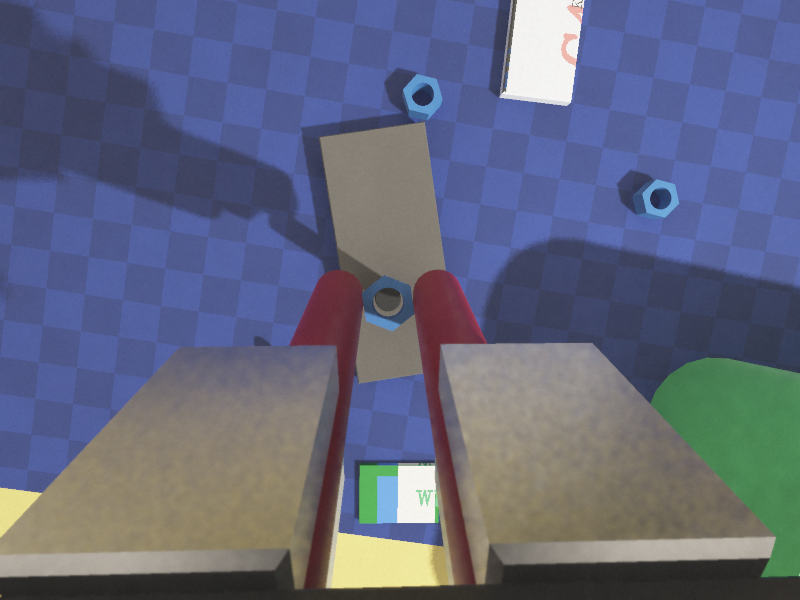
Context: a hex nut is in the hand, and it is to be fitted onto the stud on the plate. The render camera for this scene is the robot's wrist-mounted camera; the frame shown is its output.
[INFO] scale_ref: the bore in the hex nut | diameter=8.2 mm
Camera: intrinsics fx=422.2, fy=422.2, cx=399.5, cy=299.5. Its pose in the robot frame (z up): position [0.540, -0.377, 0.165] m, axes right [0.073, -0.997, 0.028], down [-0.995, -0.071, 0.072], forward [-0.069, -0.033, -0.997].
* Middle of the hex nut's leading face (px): (388, 301)
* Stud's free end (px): (388, 298)
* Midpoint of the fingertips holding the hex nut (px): (388, 296)
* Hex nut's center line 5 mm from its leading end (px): (388, 302)
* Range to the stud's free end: 12.6 cm
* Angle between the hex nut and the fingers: 18.3°
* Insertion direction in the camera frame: [-0.03, -0.07, 1.00]
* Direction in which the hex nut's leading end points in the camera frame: [-0.03, -0.07, 1.00]
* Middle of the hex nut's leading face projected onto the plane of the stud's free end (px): (388, 299)
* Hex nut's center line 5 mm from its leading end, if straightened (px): (388, 302)
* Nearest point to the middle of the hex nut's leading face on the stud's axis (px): (388, 301)
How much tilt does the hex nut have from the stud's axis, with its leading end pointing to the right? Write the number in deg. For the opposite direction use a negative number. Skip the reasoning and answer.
0.0
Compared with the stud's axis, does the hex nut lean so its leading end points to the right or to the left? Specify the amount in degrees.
0.0°
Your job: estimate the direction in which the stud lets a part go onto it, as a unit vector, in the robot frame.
[0.00, 0.00, -1.00]
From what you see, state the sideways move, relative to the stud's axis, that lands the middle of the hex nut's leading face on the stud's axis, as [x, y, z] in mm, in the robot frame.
[0.0, 0.1, 0.0]
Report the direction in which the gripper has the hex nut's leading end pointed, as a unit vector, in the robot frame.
[0.00, 0.00, -1.00]
